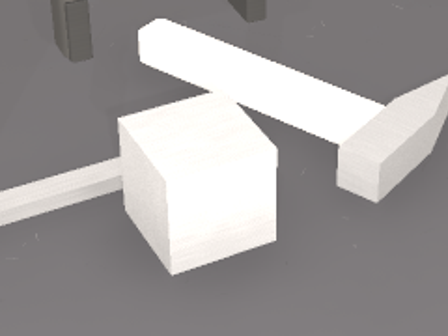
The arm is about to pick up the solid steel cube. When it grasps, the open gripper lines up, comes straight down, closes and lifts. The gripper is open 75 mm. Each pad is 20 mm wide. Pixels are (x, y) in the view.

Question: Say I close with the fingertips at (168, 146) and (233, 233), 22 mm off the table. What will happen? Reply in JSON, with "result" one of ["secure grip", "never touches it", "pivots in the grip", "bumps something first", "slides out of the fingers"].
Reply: {"result": "secure grip"}
